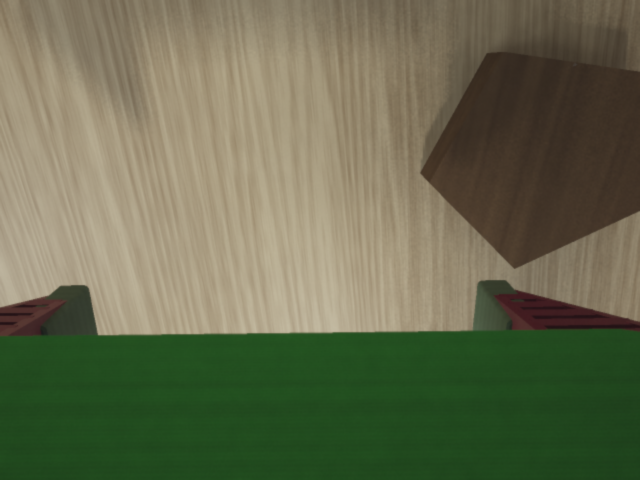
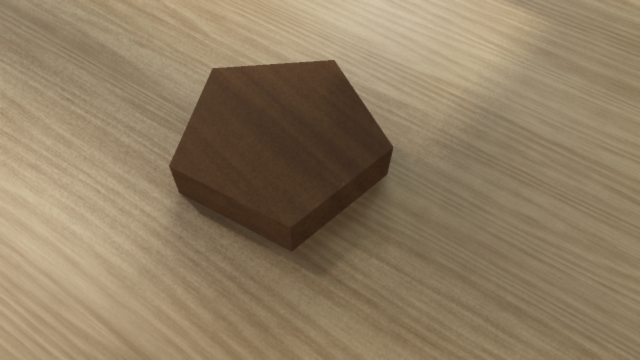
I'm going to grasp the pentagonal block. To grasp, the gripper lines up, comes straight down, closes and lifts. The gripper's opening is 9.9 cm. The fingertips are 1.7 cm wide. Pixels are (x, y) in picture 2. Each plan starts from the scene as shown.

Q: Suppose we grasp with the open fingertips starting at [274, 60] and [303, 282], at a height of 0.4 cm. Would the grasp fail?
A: No.

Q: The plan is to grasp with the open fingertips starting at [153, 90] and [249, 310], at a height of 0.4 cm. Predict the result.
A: It slips out as the fingers close.

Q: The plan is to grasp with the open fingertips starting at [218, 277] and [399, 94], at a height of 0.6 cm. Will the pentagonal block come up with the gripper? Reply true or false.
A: true

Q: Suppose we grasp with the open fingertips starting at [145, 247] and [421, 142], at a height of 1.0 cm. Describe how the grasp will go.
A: It's held firmly, and lifts cleanly.

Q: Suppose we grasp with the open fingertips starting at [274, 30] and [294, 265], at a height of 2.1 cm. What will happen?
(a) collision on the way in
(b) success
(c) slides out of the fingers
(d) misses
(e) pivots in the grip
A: d

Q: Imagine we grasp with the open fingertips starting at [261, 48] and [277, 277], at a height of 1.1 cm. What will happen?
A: It's held firmly, and lifts cleanly.

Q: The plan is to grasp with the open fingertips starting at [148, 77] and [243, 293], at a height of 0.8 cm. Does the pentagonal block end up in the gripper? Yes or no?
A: No

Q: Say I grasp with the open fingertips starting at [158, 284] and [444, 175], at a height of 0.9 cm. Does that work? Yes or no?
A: No

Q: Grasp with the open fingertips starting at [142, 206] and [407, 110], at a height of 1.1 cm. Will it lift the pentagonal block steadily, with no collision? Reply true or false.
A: true

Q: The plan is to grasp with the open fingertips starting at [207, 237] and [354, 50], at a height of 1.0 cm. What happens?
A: It's held firmly, and lifts cleanly.
